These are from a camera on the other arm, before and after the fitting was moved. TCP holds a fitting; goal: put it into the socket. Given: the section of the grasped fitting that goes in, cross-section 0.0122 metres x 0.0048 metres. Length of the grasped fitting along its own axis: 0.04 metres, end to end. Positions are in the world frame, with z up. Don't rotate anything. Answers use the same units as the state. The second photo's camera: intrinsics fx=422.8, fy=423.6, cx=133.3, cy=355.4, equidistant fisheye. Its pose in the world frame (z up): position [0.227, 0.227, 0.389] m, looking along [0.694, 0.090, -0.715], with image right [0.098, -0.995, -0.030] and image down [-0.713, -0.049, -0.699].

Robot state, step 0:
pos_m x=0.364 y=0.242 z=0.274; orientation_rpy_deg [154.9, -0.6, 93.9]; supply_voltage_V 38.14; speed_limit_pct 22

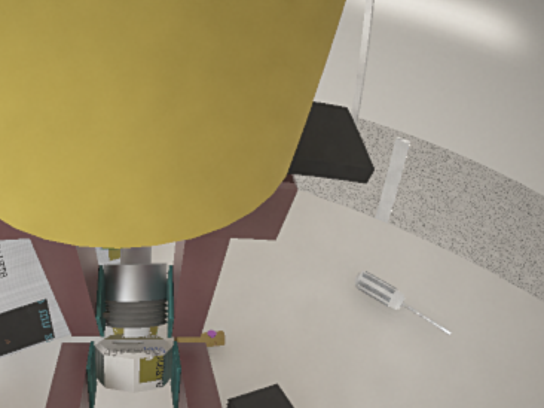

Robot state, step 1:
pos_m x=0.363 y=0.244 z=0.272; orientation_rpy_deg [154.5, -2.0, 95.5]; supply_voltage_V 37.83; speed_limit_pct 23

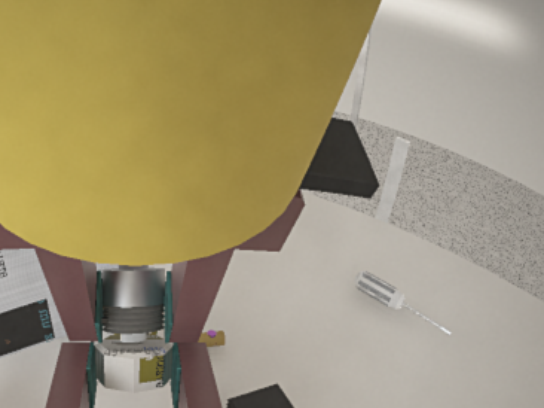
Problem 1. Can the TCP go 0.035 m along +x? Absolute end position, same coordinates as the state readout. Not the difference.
x=0.398 y=0.244 z=0.272

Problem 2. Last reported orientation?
[154.5, -2.0, 95.5]

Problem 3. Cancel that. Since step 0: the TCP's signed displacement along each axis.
x=-0.001 y=0.002 z=-0.002
